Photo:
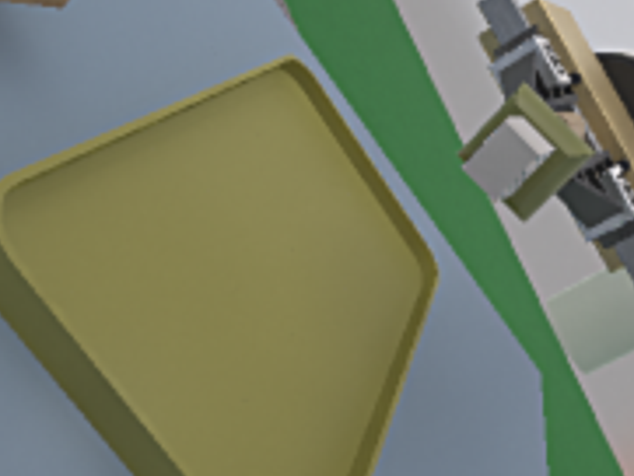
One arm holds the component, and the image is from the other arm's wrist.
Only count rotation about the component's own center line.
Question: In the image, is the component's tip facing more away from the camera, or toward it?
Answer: toward

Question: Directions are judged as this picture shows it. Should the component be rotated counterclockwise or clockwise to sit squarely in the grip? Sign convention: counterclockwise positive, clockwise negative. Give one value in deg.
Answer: -16
